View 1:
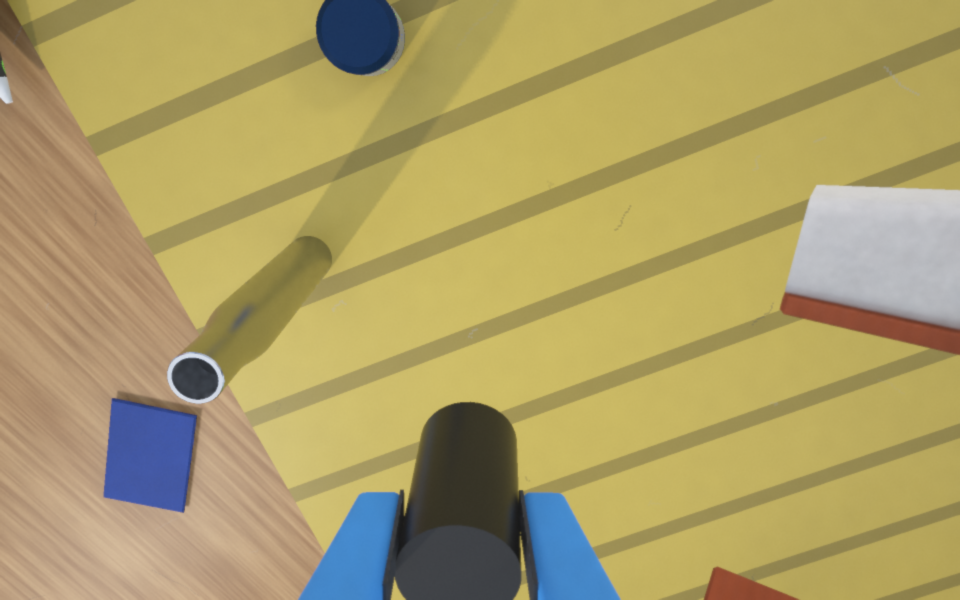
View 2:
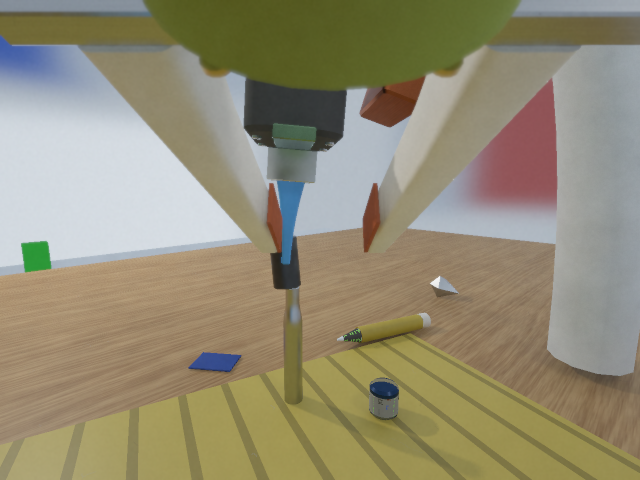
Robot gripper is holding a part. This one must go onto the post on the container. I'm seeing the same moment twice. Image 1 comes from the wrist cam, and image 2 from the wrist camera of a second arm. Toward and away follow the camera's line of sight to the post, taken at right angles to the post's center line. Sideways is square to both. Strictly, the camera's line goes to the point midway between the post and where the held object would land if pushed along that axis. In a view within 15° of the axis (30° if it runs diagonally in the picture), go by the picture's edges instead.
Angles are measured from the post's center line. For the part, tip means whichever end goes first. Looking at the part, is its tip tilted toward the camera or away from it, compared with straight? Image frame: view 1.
toward
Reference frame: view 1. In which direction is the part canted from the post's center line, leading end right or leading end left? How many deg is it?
0 deg
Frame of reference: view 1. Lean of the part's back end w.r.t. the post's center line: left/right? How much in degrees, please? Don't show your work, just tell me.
0 deg
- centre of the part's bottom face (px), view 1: (468, 442)
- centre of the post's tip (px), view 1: (195, 378)
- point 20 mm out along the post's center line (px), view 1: (149, 427)
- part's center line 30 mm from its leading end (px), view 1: (458, 568)
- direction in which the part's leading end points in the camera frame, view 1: [0.03, -0.39, 0.92]
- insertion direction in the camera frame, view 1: [-0.02, -0.31, 0.95]
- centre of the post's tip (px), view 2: (292, 286)
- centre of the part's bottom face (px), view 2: (287, 285)
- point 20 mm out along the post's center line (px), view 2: (292, 263)
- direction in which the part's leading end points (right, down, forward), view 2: [0.08, 0.99, 0.12]
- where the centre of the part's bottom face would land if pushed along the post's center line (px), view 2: (287, 313)
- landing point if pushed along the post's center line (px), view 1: (468, 397)
